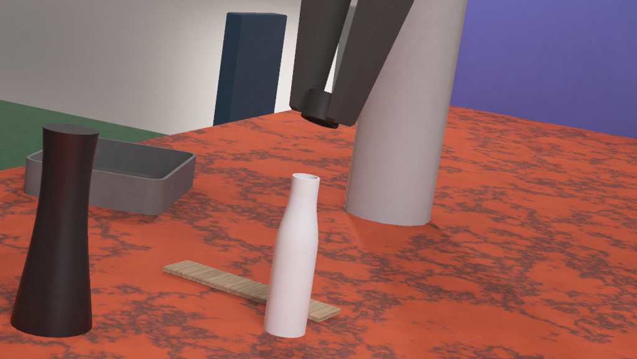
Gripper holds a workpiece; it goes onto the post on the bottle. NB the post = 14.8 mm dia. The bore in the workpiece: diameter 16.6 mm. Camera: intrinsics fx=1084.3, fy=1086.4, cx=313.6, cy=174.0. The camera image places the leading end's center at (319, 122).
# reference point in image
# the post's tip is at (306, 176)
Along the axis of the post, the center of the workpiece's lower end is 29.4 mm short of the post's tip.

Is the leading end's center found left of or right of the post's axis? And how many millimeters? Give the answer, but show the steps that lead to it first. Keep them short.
Leading end at (319, 122), post at (306, 176)
Gap along the axis ≈ 29.4 mm
Pushed straight on, it lands at (311, 176)
Its miss has a component of 4.9 px right
Scale that way ≈ 1.9 px/mm
Offset = 4.9 / 1.9 = 2.6 mm
Final answer: right, 2.6 mm
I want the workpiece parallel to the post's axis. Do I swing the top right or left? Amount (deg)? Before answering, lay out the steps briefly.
Leading end at (319, 122)
10 mm back along its center line: (325, 104)
If it were straight, that would be at (321, 103)
The difference has a component of 3.6 px right
At about 1.92 px/mm, that's 3.6 / 1.92 = 1.9 mm
Its top leans asin(1.9 / 10) = 11° that way, so its leading end points left
Final answer: left, 11°
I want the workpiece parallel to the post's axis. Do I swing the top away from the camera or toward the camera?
toward
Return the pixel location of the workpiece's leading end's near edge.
(320, 119)
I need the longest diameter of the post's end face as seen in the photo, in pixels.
28 px
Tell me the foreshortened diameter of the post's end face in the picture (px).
5 px
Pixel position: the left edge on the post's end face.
(292, 174)
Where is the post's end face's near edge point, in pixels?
(305, 179)
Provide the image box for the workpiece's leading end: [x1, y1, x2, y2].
[300, 114, 337, 129]
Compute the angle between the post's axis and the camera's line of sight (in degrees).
79°
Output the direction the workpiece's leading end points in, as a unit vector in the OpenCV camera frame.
[-0.32, 0.94, -0.11]
